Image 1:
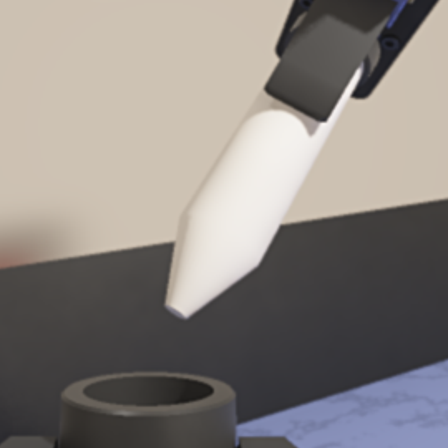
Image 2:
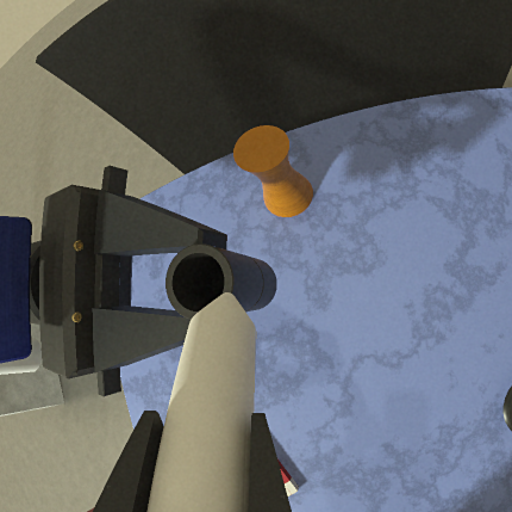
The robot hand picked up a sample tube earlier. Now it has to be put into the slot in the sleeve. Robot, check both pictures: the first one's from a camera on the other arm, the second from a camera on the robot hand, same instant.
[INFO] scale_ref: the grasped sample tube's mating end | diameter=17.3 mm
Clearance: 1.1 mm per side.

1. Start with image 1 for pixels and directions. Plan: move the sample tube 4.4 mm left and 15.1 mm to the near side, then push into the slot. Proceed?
Not yet. Tilt the sample tube's rear end 32 degrees left and 18 degrees to the near side, pivoting on its leading end. Then make that move, and slide it straight in.
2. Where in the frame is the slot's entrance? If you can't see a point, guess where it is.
(148, 389)
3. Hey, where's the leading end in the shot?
(175, 311)
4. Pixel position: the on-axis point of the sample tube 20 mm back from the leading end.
(228, 222)
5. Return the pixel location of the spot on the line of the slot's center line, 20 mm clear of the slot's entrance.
(149, 252)
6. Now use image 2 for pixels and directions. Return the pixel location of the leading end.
(227, 298)
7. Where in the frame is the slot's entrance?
(197, 282)
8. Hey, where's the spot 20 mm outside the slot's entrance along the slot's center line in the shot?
(164, 281)
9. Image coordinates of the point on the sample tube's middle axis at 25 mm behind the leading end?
(218, 360)
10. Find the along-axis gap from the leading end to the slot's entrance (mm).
9.6 mm
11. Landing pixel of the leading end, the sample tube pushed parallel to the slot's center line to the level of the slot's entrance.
(239, 297)
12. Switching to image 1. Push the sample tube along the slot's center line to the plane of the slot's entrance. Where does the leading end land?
(175, 369)
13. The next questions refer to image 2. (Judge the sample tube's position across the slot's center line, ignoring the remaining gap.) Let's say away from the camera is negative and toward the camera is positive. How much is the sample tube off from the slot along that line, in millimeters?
+14.9 mm
